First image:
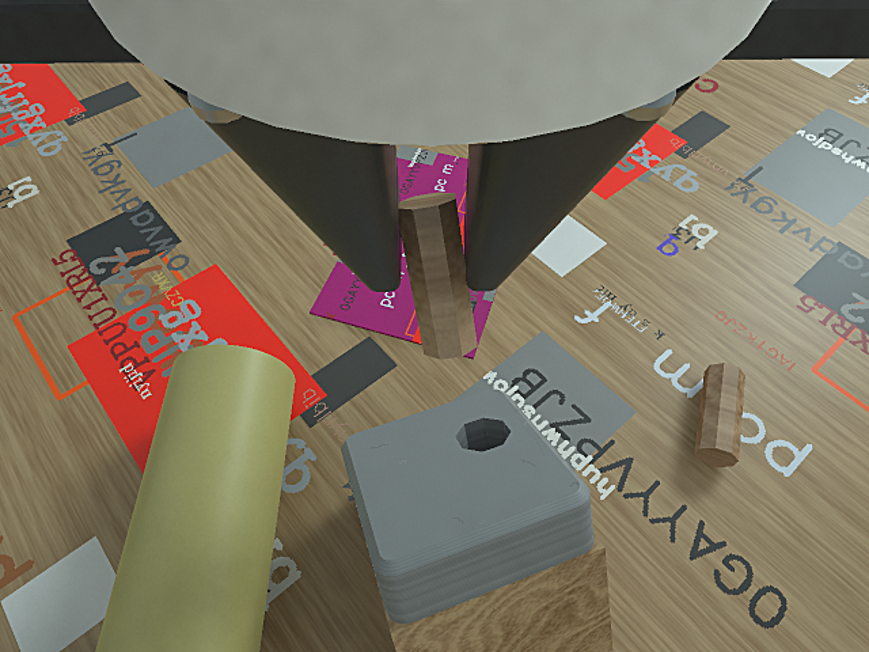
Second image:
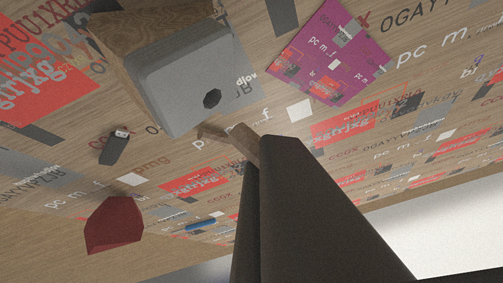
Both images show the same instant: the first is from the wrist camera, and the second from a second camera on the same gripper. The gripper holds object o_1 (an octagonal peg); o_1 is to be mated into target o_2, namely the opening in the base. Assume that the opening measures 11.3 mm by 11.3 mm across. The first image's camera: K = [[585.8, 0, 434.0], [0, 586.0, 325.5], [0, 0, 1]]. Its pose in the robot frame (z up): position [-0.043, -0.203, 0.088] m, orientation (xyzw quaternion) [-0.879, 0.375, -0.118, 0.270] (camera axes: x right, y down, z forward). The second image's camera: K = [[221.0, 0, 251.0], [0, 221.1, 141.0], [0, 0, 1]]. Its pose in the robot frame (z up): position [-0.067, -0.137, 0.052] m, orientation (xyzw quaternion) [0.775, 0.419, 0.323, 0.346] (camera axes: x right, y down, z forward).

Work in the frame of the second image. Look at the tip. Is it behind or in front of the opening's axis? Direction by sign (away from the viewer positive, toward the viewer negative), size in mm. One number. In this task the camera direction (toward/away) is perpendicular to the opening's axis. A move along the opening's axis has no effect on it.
-8
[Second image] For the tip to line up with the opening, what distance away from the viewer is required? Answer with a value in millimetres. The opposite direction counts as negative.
8
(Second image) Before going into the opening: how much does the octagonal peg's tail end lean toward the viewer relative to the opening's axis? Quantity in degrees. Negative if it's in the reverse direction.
-1
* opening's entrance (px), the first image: (482, 434)
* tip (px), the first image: (450, 345)
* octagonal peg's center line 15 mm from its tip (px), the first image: (437, 269)
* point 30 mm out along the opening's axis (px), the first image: (461, 309)
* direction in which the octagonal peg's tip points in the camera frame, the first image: [0.16, 0.90, 0.41]
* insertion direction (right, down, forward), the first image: [0.18, 0.89, 0.42]
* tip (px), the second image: (236, 132)
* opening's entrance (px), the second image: (212, 99)
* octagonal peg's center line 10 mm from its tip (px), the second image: (253, 146)
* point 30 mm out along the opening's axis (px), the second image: (254, 133)
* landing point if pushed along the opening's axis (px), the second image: (197, 99)
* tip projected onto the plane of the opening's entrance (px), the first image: (472, 462)
